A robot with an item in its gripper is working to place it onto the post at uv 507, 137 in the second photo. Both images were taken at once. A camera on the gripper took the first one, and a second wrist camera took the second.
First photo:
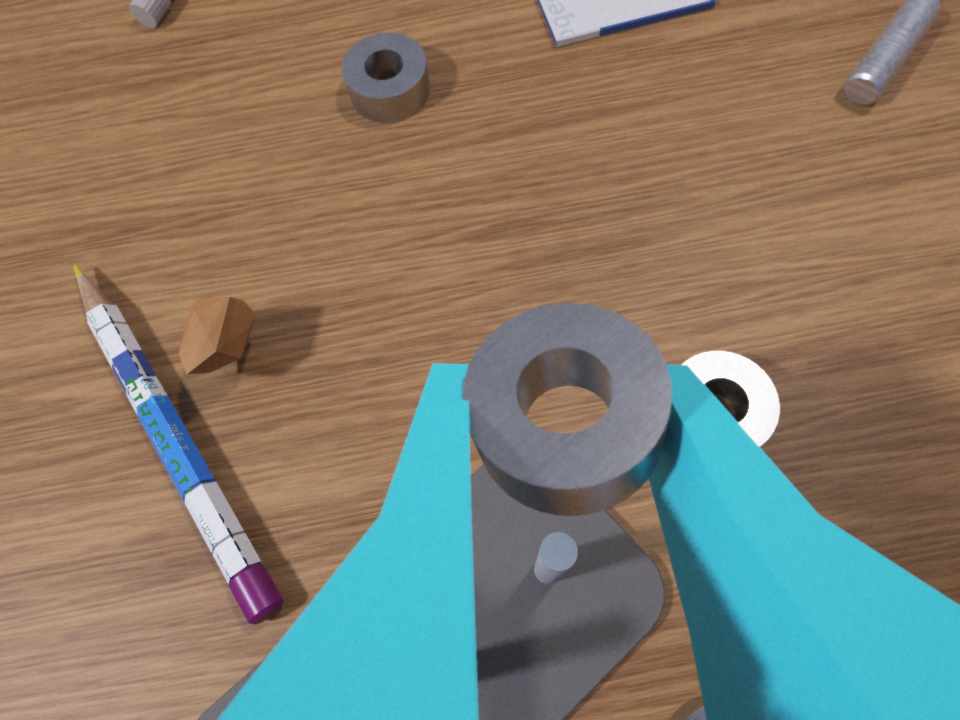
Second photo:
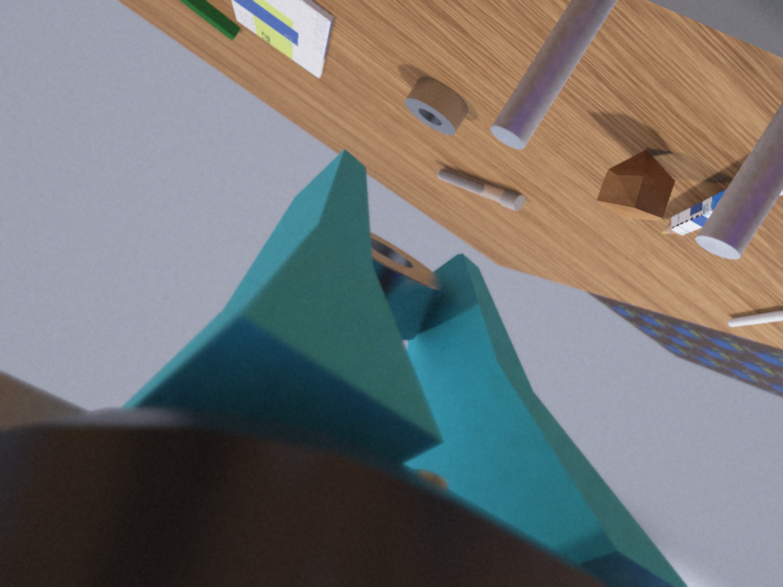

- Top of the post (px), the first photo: (558, 551)
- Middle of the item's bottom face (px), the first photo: (568, 424)
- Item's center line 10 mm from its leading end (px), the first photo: (565, 395)
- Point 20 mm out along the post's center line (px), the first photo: (565, 539)
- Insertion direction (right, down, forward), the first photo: [0.06, 0.36, 0.93]
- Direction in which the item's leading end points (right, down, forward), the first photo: [0.16, 0.50, 0.85]
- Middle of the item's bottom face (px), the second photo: (385, 250)
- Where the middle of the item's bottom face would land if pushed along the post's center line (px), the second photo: (458, 135)
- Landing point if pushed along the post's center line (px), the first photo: (558, 462)
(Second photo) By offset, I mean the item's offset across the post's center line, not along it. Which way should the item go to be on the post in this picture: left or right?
right
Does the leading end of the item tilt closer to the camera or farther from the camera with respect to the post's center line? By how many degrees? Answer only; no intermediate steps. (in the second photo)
Closer, 11°
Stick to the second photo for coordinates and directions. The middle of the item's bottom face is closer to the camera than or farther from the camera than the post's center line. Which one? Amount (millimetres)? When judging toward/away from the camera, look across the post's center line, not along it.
Farther, 14.5 mm
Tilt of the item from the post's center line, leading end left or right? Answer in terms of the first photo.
Right
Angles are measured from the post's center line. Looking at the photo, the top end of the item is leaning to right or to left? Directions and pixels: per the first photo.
left
